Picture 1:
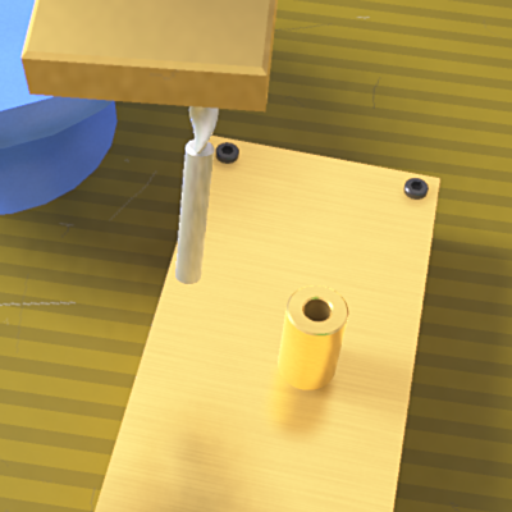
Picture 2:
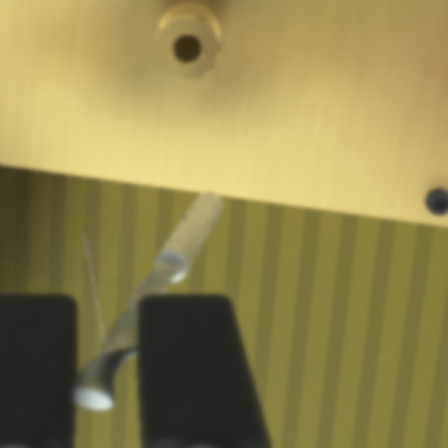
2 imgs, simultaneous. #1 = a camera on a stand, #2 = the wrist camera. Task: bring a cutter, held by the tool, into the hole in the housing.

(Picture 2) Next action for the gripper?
Swing the cutter's back end 11° right, pivoting on its leading end. Move the cutter 5 mm left and 26 mm up in the image. Then guide it straight in.

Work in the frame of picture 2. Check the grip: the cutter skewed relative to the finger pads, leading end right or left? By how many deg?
17° right

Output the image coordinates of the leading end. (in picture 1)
(187, 277)

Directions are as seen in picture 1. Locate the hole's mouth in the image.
(317, 309)

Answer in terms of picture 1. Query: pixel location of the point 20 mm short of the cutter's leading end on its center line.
(195, 193)

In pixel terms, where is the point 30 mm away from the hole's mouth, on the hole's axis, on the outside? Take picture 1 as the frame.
(336, 211)

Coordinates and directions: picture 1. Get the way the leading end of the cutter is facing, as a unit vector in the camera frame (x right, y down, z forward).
[-0.08, 0.72, 0.69]

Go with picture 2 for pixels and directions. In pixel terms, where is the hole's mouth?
(187, 48)

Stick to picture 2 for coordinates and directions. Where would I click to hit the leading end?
(209, 203)

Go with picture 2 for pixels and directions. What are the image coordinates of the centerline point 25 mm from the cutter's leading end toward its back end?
(178, 254)

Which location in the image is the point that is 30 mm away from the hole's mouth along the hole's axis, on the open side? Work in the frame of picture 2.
(185, 83)

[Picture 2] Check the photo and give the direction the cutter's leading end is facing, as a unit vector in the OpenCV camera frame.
[0.31, -0.21, 0.93]

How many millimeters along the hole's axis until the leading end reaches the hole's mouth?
12 mm

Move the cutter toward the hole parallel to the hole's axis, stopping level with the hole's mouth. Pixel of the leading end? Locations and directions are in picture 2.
(208, 181)

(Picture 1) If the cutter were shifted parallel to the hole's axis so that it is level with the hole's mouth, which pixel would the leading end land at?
(186, 314)

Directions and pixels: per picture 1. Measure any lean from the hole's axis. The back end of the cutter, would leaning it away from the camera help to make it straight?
No

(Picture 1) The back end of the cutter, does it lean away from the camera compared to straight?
Yes
